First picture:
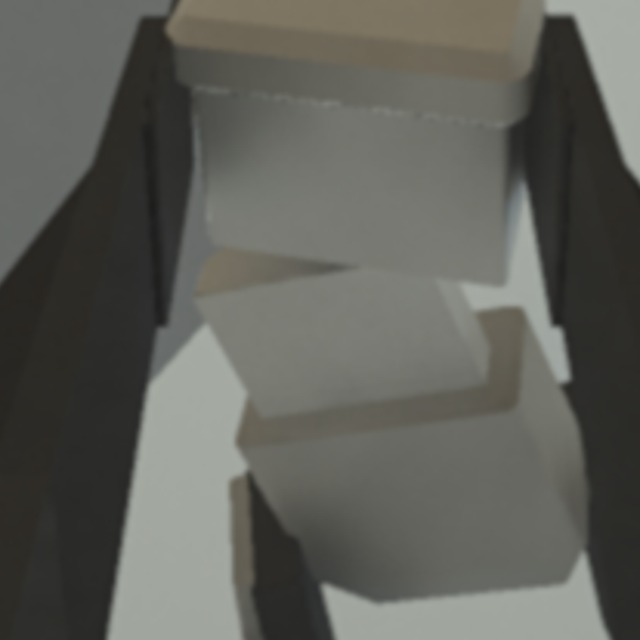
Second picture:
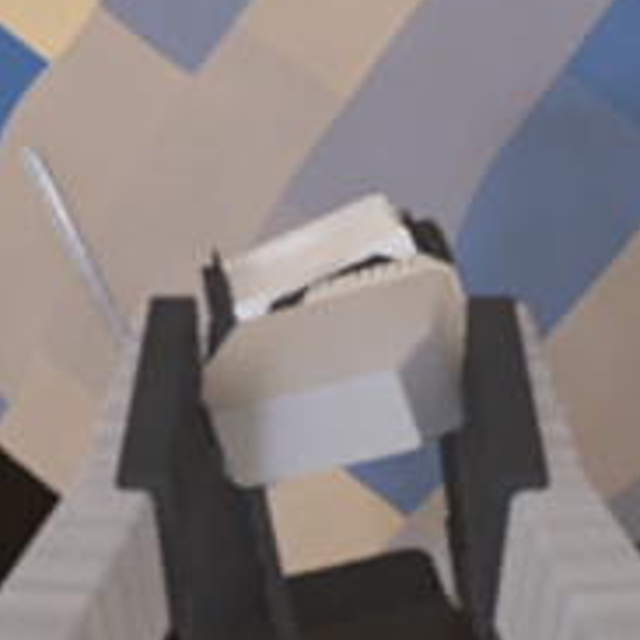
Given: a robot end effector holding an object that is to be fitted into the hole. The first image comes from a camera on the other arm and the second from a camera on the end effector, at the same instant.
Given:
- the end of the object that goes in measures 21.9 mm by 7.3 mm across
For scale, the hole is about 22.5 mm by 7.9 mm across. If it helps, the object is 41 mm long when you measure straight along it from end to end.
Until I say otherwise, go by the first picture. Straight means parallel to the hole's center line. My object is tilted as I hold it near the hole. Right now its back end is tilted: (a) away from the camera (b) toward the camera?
b
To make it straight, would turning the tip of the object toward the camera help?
Yes
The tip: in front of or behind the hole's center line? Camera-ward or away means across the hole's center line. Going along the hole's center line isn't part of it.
behind
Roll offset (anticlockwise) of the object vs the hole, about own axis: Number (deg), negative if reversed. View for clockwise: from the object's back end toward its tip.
-4.4
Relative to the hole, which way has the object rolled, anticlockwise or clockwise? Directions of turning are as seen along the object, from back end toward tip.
clockwise
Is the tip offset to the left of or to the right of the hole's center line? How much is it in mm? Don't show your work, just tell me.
left, 5.0 mm
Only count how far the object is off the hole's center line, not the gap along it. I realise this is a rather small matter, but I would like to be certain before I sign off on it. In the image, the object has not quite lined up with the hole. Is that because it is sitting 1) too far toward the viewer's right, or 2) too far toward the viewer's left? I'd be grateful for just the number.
2
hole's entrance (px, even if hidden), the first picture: (368,219)
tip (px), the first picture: (311,245)
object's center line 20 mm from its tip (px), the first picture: (393,403)
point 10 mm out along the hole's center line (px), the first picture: (372,303)
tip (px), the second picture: (376,293)
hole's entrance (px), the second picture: (335,302)
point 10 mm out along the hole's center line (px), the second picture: (346,320)
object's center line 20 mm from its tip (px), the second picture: (350,351)
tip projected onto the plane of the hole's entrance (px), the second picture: (371,287)
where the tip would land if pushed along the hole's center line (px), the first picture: (309,212)
